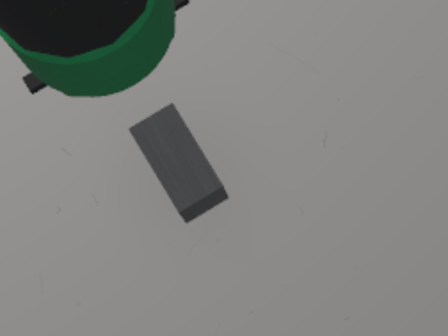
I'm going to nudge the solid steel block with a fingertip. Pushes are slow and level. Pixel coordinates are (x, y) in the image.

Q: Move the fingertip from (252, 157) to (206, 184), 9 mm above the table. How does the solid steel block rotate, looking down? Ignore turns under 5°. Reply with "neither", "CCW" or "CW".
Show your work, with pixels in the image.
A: In the image, it goes mostly left.
The center of mass is at (179, 163).
The push's line passes below the center of mass.
Pushing left, below the center of mass, turns it clockwise.
Answer: CW
